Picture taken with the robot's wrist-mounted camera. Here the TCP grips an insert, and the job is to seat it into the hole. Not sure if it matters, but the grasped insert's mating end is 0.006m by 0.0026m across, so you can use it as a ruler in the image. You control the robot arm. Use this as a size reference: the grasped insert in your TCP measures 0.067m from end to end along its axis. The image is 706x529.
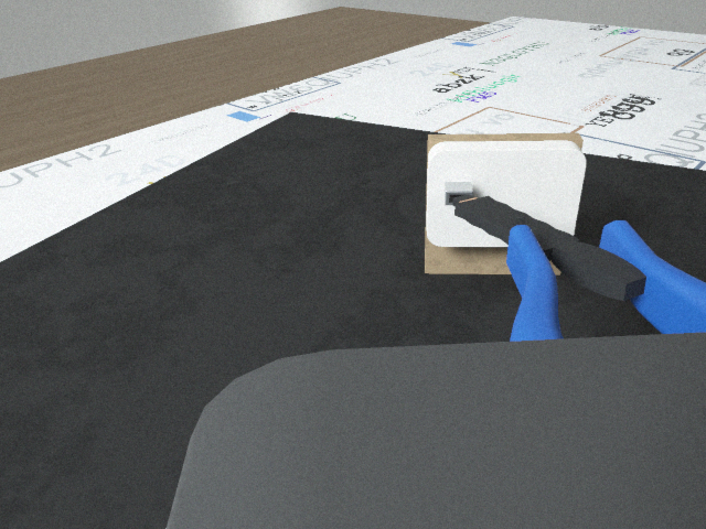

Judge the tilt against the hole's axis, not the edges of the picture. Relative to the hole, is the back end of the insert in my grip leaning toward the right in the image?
Yes

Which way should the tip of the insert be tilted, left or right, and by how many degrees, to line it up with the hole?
Right, 31 degrees

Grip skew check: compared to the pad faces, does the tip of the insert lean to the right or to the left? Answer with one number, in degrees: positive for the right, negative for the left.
-24

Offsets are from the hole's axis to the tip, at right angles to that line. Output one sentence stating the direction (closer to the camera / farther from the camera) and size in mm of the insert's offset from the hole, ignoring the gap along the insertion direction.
The insert is 1.3 mm closer to the camera.

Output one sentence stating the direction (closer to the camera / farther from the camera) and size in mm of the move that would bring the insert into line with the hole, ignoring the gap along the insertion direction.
Move it 1.3 mm farther from the camera.

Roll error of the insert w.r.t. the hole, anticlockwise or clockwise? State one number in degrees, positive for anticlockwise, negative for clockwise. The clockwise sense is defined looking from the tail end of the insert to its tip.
0

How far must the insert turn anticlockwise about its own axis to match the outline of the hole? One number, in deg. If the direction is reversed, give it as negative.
0

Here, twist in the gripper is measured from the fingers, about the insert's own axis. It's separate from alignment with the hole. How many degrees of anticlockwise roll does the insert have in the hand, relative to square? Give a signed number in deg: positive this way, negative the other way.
1
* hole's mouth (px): [459, 198]
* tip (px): [460, 199]
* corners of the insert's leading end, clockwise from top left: [452, 197], [468, 194], [468, 201], [452, 205]
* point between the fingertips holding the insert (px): [564, 240]
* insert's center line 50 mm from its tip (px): [577, 259]
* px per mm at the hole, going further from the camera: 2.8
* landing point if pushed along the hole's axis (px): [459, 194]
